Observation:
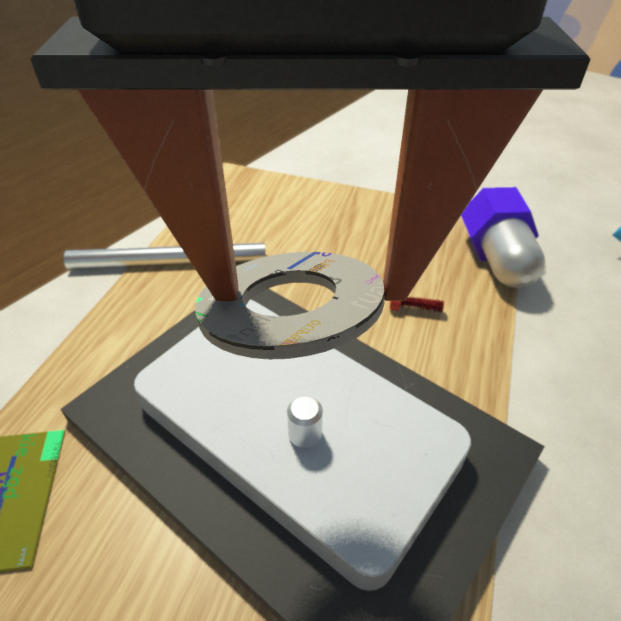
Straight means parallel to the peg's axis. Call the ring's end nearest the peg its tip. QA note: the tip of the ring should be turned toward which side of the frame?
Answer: Left
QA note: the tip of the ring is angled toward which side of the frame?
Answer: Right
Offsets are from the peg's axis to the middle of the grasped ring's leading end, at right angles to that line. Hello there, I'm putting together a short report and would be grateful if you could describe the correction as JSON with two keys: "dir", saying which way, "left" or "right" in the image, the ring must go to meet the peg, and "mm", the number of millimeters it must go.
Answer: {"dir": "right", "mm": 3.8}
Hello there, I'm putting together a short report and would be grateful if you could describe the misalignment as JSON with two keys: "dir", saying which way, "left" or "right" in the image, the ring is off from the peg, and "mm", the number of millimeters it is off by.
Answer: {"dir": "left", "mm": 3.8}
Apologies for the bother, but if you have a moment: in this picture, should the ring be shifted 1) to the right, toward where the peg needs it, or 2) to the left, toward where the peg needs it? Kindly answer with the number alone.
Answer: 1
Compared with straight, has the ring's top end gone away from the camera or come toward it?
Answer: Away
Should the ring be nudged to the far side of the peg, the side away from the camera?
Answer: Yes
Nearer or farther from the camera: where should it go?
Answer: farther
